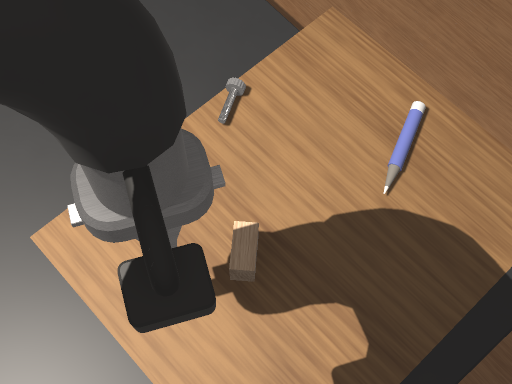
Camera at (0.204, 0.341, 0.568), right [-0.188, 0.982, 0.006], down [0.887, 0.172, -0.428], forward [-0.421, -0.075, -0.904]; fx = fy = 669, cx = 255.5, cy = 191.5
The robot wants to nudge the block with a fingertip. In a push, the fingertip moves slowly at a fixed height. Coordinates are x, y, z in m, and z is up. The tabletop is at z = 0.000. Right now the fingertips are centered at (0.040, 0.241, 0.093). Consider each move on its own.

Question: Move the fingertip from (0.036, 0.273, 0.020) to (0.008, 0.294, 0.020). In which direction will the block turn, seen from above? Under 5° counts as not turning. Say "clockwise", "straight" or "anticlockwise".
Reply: anticlockwise

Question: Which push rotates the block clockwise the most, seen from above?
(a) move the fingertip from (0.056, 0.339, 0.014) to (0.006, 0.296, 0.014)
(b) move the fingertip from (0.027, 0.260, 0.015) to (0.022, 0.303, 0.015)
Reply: (a)

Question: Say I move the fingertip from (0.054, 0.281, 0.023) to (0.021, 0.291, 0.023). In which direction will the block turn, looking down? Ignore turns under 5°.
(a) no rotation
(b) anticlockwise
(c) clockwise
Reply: a
